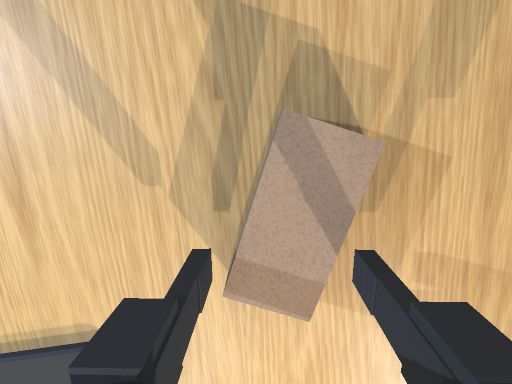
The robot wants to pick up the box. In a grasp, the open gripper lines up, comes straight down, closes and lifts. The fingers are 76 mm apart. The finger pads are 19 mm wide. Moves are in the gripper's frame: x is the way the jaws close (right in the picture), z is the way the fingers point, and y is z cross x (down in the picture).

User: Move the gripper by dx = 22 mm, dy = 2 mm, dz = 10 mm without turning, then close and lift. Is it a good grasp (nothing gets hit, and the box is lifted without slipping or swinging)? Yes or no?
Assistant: No

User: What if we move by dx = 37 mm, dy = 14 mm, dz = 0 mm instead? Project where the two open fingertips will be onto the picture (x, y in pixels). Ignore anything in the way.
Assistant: (279, 287) and (419, 288)

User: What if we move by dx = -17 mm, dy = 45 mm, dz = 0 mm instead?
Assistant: (185, 333) and (316, 335)

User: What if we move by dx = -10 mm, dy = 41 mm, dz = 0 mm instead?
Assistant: (197, 328) and (329, 330)
